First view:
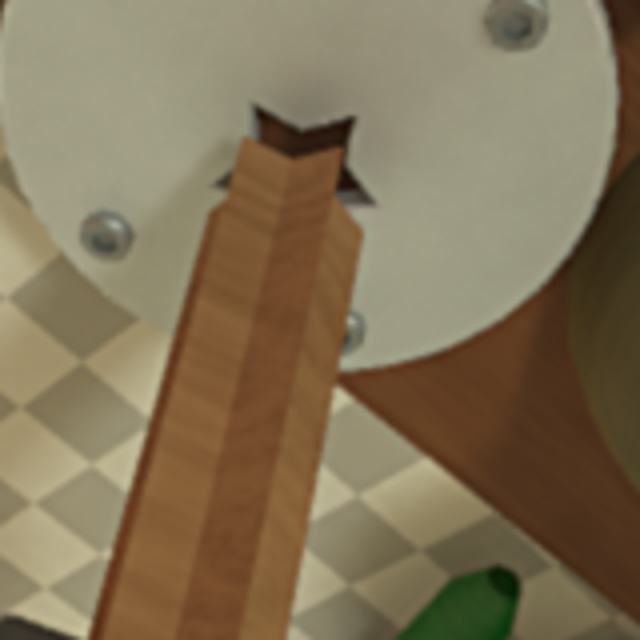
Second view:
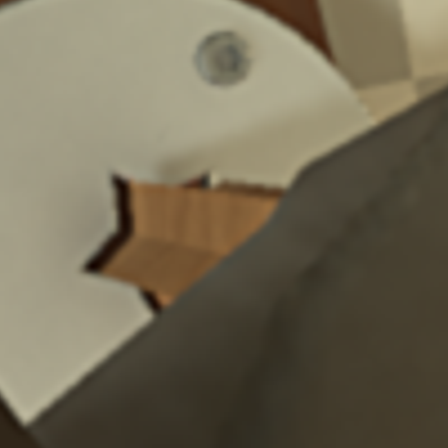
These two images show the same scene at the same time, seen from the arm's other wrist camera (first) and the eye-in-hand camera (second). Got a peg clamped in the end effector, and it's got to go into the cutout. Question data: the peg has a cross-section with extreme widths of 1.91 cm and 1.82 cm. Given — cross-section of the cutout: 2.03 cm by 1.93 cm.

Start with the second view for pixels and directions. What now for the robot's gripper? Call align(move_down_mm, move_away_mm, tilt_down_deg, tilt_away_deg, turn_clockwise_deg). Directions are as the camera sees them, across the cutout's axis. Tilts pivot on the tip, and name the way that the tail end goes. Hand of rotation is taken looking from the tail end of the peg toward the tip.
align(-0.1, -0.3, 0, 0, 0)
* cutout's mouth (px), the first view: (297, 173)
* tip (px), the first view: (288, 197)
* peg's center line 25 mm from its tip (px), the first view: (256, 333)
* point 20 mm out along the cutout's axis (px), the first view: (271, 277)
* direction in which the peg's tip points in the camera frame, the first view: [0.19, -0.78, 0.60]
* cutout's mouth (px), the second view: (162, 242)
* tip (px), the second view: (176, 247)
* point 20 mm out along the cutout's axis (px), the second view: (215, 256)
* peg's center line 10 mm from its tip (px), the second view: (202, 253)
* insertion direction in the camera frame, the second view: [-0.46, -0.07, 0.88]
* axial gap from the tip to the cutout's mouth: 4.8 mm
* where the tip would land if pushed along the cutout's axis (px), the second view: (164, 244)
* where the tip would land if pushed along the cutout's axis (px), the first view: (294, 173)
